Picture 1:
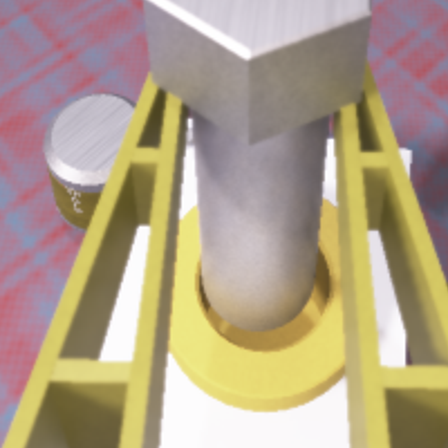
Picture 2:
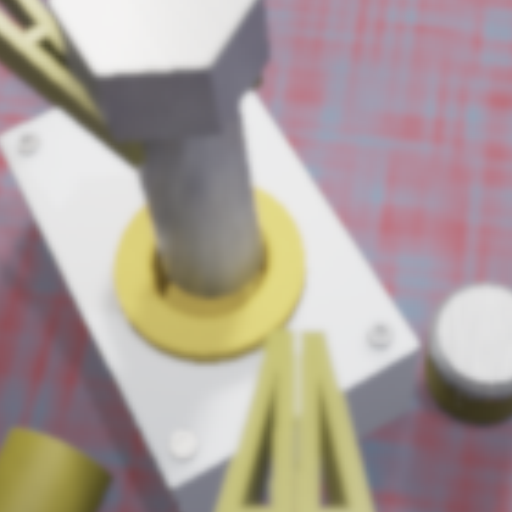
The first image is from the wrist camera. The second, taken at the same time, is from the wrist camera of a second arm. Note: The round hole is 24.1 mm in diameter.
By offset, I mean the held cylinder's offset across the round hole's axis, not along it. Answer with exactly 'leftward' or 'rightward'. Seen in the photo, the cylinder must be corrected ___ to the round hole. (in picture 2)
leftward
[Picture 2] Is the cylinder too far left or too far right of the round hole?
right
